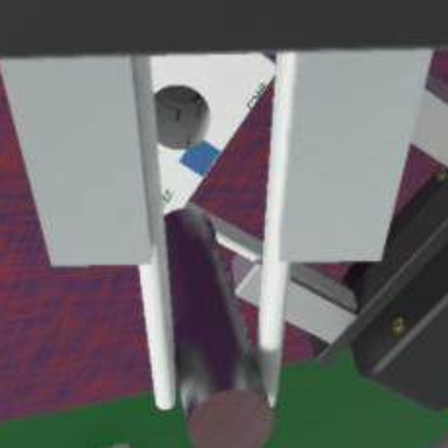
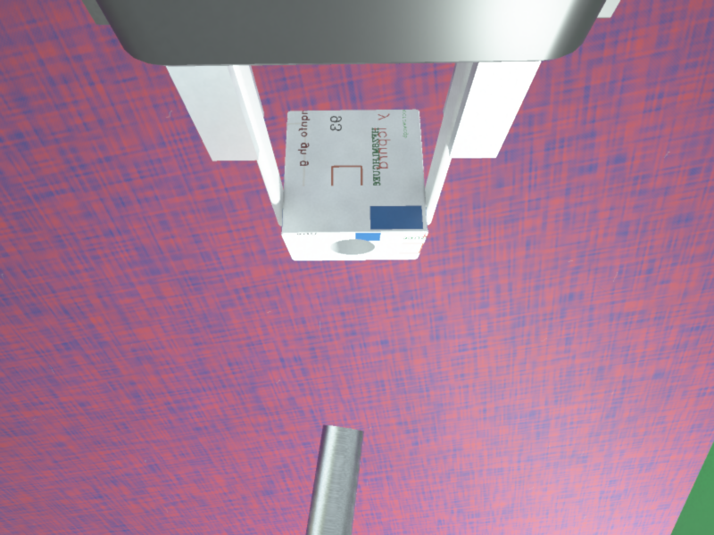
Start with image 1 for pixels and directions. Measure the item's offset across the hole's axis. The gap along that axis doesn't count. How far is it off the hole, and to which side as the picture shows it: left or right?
4.5 mm to the right
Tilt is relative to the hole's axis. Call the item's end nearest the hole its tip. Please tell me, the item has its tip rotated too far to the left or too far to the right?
Too far to the left.
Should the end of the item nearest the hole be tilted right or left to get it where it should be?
right
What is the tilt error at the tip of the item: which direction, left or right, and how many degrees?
Left, 9°
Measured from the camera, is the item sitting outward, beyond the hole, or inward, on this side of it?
Inward
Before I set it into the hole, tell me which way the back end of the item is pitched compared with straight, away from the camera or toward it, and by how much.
Toward the camera by 5°
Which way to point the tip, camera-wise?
Toward the camera.
